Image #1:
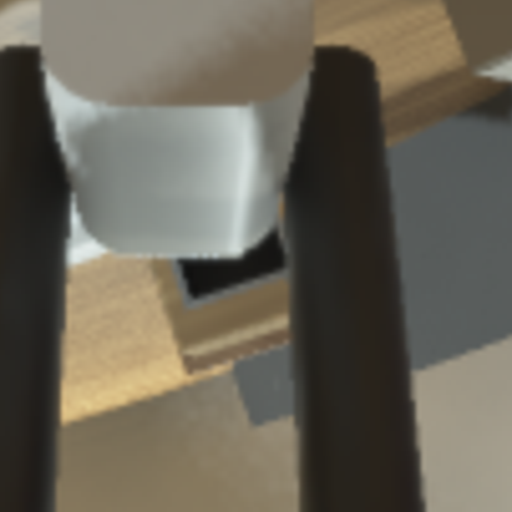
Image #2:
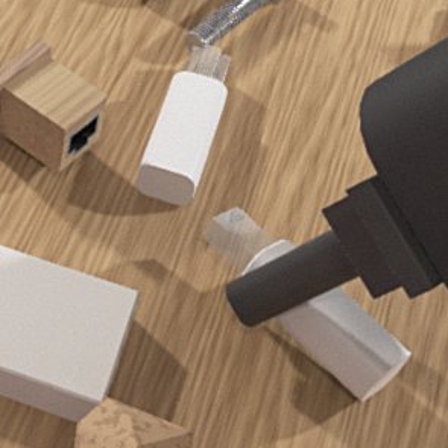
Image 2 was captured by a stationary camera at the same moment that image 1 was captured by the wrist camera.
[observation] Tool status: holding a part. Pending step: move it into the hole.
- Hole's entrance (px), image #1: (230, 255)
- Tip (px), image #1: (177, 220)
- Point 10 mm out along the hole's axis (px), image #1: (224, 248)
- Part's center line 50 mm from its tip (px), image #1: (177, 35)
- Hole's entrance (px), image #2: (83, 134)
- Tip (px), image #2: (219, 220)
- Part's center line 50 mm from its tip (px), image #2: (368, 360)
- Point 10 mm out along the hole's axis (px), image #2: (111, 153)
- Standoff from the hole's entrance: 0.0448 m
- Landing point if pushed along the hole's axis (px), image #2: (87, 130)
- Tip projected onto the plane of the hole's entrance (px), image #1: (215, 262)

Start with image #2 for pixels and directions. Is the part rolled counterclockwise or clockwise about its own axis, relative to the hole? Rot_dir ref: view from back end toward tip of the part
Clockwise

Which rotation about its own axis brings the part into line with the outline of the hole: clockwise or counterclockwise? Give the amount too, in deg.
Counterclockwise, 18°

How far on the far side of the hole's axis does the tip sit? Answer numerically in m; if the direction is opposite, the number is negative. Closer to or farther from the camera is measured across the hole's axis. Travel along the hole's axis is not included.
+0.0011

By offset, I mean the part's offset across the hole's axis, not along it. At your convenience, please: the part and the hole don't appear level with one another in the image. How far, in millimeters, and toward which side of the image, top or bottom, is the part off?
Toward the top, 1.6 mm

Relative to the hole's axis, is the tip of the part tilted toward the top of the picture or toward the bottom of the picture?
Up

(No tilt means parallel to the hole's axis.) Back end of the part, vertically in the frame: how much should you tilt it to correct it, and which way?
9°, up
